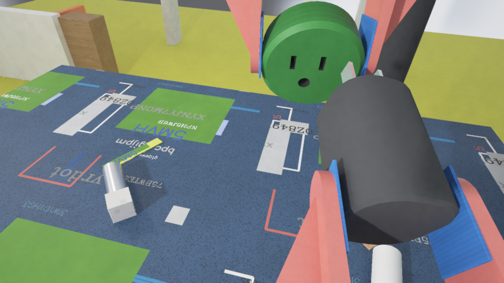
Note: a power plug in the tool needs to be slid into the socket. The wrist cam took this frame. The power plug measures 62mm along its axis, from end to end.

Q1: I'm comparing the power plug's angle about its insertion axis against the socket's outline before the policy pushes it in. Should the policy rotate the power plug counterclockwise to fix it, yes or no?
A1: Yes.

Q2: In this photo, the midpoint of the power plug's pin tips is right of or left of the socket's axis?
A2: right

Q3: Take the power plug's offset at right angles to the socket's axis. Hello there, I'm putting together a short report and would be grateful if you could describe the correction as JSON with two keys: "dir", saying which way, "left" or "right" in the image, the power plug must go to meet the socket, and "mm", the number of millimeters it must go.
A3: {"dir": "left", "mm": 19.0}

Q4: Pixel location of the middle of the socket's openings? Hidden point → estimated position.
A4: (305, 72)

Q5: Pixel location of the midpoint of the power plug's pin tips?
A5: (353, 80)

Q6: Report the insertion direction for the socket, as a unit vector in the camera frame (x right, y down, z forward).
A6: [0.06, -0.80, 0.60]

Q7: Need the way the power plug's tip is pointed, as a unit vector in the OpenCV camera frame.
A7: [0.06, -0.80, 0.60]

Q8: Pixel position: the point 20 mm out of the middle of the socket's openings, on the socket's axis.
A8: (308, 104)

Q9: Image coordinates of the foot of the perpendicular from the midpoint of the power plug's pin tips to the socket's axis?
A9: (307, 85)

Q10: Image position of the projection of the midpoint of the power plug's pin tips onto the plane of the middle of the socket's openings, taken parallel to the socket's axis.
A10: (350, 67)
